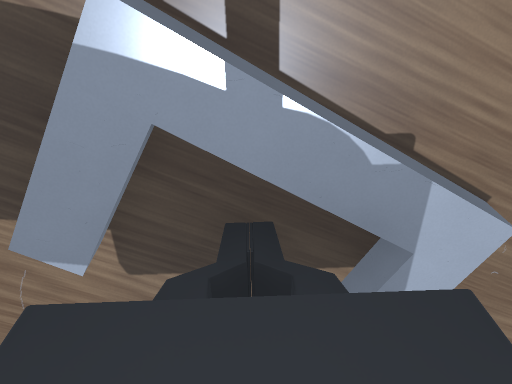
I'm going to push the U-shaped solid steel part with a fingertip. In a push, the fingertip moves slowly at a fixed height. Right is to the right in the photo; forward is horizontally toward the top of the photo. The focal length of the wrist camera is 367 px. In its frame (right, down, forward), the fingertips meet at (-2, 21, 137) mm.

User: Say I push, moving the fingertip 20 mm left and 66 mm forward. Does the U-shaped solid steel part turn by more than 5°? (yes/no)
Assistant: yes

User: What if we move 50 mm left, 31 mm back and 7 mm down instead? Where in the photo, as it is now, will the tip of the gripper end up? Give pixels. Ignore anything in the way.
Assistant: (133, 297)
